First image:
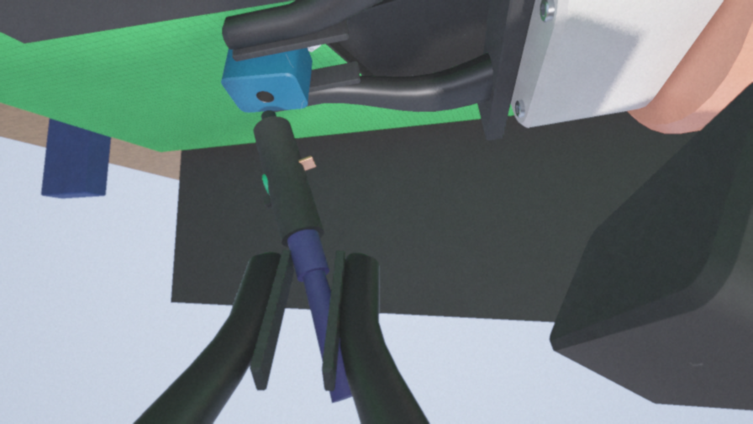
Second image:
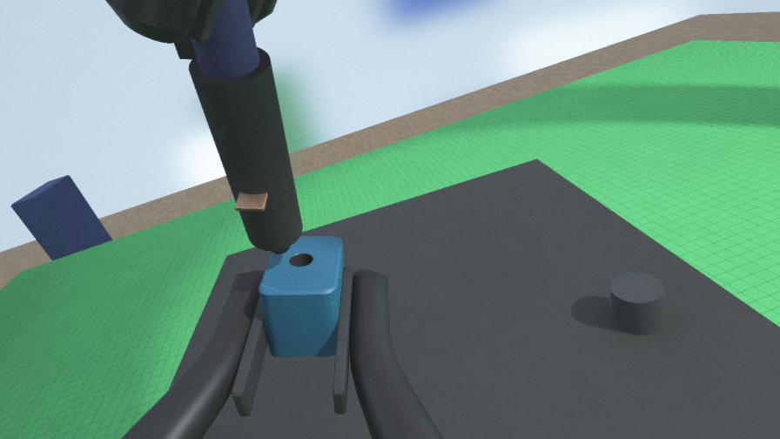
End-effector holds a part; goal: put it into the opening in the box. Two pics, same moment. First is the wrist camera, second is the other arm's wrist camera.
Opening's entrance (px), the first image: (265, 96)
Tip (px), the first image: (268, 115)
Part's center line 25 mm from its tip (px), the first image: (289, 188)
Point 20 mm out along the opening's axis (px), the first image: (254, 160)
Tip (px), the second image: (280, 246)
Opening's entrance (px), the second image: (301, 259)
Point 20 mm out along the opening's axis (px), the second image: (291, 167)
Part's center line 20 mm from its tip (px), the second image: (259, 172)
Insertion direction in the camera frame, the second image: [-0.01, 0.88, 0.48]
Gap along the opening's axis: 3.1 mm
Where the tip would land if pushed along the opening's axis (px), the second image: (281, 259)
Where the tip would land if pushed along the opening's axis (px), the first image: (269, 106)
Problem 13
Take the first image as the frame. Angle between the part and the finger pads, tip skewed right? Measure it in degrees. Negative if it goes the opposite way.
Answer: -19.3
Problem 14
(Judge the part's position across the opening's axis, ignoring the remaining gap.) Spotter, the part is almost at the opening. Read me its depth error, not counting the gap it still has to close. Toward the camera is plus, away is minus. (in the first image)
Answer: -3.6 mm
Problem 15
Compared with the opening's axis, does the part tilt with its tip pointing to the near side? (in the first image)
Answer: No
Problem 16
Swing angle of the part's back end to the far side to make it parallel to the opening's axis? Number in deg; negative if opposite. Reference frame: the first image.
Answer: 10.3
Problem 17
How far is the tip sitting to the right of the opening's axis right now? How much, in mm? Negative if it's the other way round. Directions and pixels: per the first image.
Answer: 1.6
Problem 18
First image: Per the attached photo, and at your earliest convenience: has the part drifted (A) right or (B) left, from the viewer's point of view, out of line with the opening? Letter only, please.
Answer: A
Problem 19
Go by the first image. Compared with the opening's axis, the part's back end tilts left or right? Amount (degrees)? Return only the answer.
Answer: 18.0° right
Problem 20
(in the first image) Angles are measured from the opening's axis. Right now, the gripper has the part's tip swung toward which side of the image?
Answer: Left
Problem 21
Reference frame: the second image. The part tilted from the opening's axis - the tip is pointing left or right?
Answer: Right
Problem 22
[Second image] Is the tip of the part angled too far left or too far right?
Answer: Too far right
